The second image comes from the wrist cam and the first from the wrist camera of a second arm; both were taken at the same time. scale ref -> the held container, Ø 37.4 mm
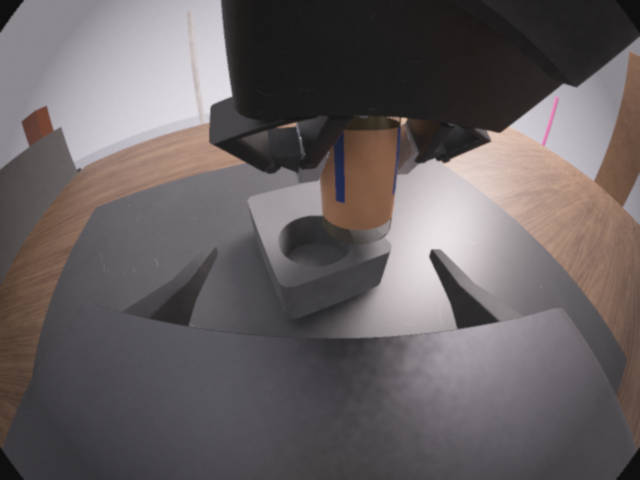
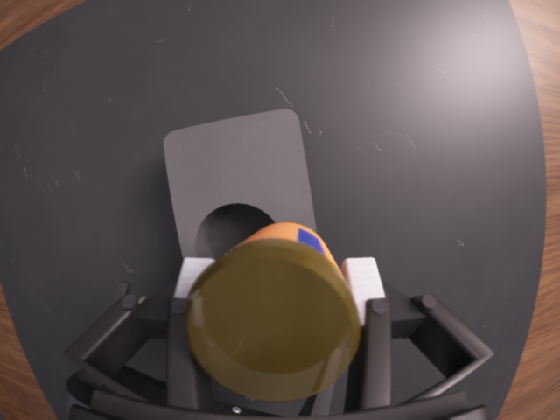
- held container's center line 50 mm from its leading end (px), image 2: [276, 302]
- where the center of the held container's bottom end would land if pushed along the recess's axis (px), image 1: [355, 236]
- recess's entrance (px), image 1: [315, 238]
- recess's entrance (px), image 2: [238, 248]
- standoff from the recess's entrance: 8.5 mm
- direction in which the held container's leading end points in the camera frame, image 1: [0.07, 0.77, 0.64]

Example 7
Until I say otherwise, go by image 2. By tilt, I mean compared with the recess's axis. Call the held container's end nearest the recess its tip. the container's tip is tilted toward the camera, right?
no

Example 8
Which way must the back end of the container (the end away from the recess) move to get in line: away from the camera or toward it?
Away from the camera
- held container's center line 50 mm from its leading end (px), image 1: [358, 135]
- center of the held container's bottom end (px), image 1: [356, 224]
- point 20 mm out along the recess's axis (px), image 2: [230, 260]
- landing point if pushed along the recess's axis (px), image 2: [286, 257]
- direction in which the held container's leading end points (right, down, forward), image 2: [0.08, -0.02, 1.00]
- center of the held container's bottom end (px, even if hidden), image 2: [286, 263]
